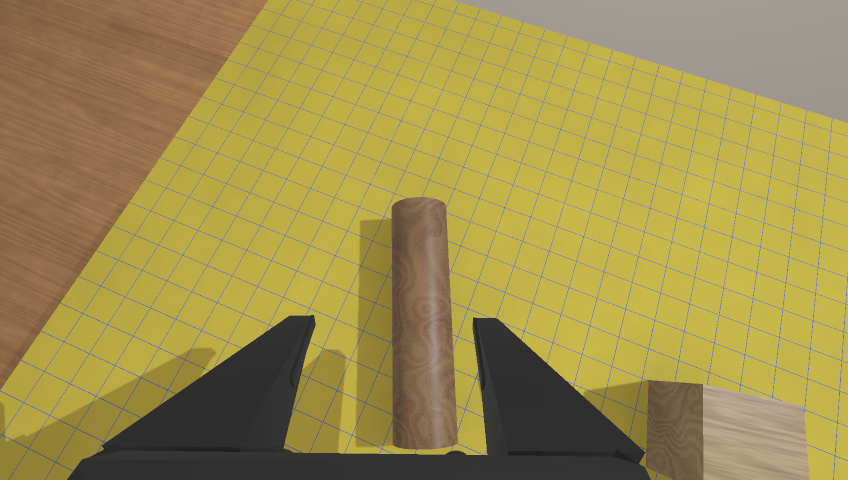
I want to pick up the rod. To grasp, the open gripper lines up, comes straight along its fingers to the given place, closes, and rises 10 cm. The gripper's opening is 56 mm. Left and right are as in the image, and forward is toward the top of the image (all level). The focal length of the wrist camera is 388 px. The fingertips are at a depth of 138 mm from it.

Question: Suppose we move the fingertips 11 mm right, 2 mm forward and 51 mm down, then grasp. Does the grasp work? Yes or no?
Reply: Yes
